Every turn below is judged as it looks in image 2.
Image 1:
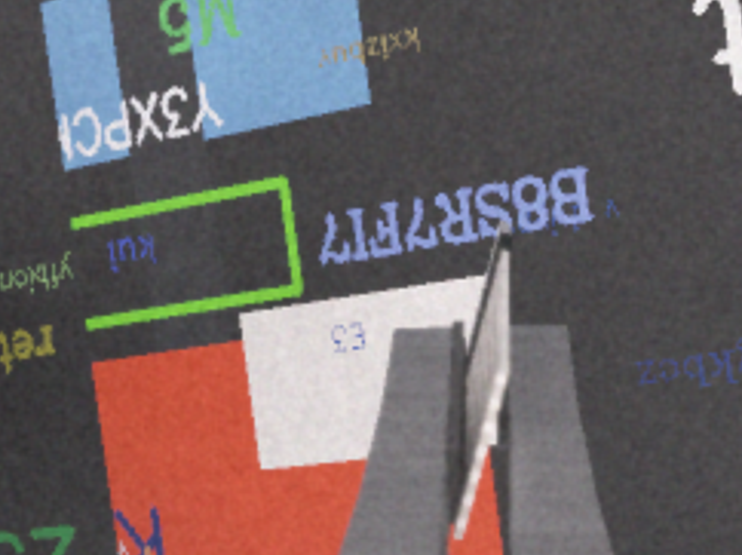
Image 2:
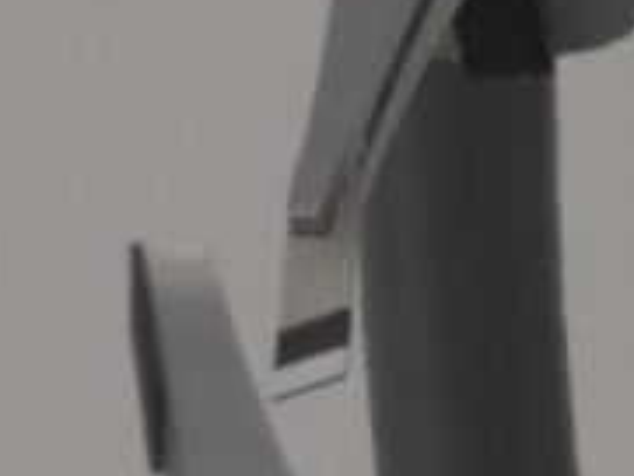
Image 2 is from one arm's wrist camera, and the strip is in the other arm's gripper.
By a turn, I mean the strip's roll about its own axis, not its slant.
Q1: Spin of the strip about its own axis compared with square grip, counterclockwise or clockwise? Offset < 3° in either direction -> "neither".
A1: counterclockwise
